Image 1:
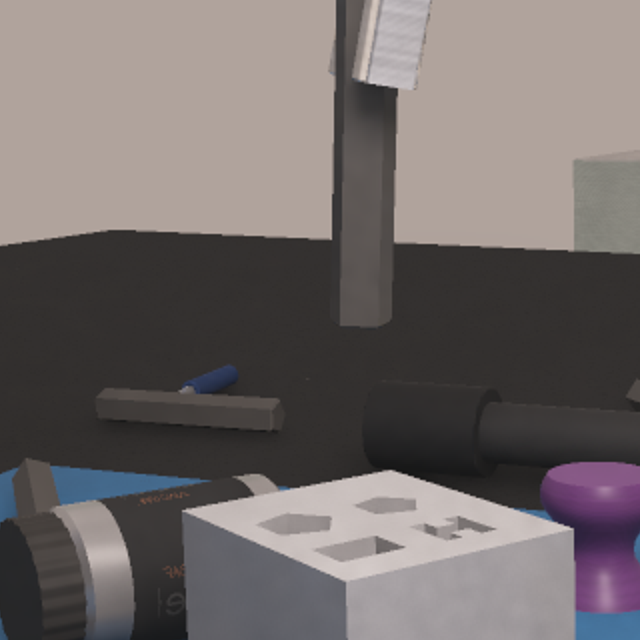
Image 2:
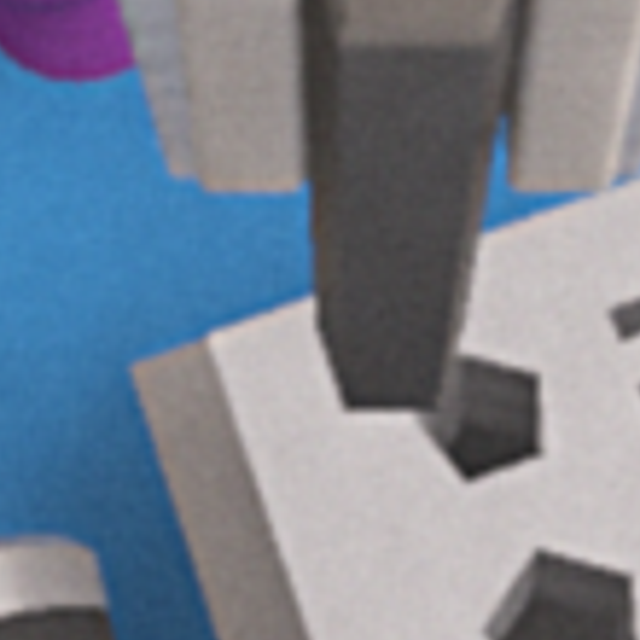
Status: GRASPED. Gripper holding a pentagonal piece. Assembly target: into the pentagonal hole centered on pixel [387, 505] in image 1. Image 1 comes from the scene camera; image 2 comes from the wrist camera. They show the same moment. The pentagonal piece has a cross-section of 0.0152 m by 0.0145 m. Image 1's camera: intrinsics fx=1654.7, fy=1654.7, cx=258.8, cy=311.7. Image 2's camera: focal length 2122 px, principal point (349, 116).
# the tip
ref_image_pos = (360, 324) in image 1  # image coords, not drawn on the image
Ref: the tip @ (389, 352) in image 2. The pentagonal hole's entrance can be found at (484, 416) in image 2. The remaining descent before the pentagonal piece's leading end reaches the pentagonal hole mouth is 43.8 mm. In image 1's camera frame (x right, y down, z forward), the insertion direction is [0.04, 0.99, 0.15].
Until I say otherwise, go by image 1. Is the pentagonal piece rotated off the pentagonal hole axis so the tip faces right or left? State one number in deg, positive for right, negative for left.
-3

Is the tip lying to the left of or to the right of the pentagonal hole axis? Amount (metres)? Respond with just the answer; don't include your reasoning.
Left, 0.0055 m

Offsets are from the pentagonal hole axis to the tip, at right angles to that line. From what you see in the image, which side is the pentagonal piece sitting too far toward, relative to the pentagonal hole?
The left

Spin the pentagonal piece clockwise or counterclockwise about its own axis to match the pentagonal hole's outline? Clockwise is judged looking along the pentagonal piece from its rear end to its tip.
Counterclockwise

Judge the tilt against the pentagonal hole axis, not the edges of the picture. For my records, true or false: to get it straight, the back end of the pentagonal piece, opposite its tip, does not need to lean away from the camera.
False

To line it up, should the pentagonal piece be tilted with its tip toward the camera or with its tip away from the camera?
Tilt it 3° with its tip toward the camera.

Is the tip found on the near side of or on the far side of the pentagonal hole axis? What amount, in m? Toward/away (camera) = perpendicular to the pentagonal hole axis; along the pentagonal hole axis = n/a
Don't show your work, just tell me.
Far side, 0.0082 m

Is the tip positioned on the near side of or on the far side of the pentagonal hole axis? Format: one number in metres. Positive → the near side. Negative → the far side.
-0.0082
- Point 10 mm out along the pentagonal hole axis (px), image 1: (386, 465)
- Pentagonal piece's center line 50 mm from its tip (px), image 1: (364, 121)
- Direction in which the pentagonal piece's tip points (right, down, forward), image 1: [-0.01, 0.98, 0.20]
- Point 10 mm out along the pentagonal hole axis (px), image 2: (484, 397)
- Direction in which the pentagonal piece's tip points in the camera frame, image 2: [0.00, 0.39, 0.92]
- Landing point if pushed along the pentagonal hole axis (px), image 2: (407, 444)
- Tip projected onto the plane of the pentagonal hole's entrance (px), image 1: (365, 496)
